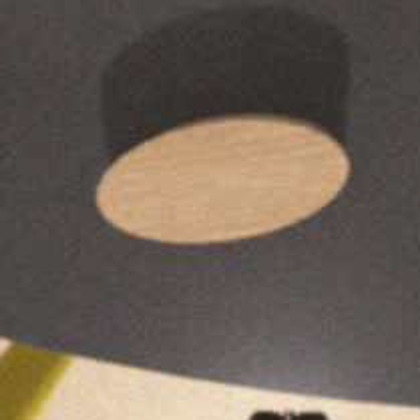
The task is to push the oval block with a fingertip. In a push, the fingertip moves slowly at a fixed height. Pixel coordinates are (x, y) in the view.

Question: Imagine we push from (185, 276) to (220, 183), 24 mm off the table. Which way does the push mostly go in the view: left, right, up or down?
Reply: up

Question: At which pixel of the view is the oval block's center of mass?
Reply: (220, 177)

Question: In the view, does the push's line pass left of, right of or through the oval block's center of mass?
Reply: Through it

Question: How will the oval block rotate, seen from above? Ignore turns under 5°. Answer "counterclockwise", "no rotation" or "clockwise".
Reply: no rotation
